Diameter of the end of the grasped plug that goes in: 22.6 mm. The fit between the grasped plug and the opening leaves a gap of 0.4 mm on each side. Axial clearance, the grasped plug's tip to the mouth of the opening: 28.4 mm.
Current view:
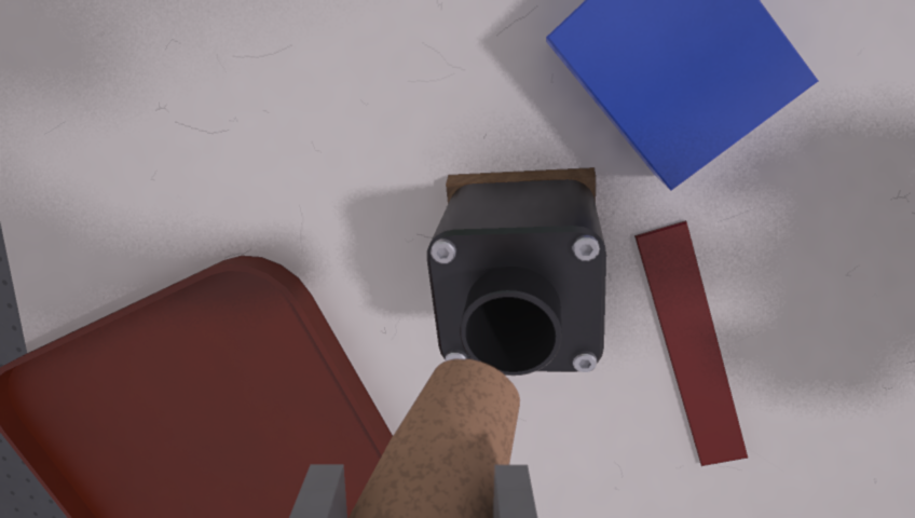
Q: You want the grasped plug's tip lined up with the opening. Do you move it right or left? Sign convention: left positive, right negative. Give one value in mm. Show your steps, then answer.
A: Tip at (475, 390), opening at (510, 335)
Gap along the axis ≈ 28.4 mm
Pushed straight in, it lands at (488, 317)
Its miss has a component of 23.9 px left
Scale that way ≈ 3.92 px/mm
Offset = 23.9 / 3.92 = 6.1 mm
Final answer: -6.1

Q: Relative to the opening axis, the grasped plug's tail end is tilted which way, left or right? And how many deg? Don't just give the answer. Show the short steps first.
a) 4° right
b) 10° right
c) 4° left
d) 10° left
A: Tip at (475, 390)
20 mm back along its center line: (442, 477)
If it were straight, that would be at (461, 466)
The difference has a component of 18.9 px left
At about 5.63 px/mm, that's 18.9 / 5.63 = 3.4 mm
Its tail end leans asin(3.4 / 20) = 10° that way, so its tip points right
Final answer: d

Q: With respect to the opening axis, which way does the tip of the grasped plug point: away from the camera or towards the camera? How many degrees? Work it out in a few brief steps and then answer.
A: Tip at (475, 390)
20 mm back along its center line: (442, 477)
If it were straight, that would be at (461, 466)
The difference has a component of 18.1 px away from the camera
At about 4.0 px/mm, that's 18.1 / 4.0 = 4.5 mm
Its tail end leans asin(4.5 / 20) = 13° that way, so its tip points towards the camera
Final answer: towards, 13°

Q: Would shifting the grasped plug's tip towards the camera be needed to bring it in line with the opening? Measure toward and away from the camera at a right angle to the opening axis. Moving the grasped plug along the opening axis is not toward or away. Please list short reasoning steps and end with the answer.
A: Tip at (475, 390), opening at (510, 335)
Gap along the axis ≈ 28.4 mm
Pushed straight in, it lands at (488, 317)
Its miss has a component of 14.9 px towards the camera
Scale that way ≈ 3.27 px/mm
Offset = 14.9 / 3.27 = 4.6 mm
Final answer: no
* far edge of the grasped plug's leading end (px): (474, 417)
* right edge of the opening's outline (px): (555, 342)
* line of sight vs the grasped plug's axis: 55°
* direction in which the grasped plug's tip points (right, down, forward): [0.33, -0.60, 0.73]
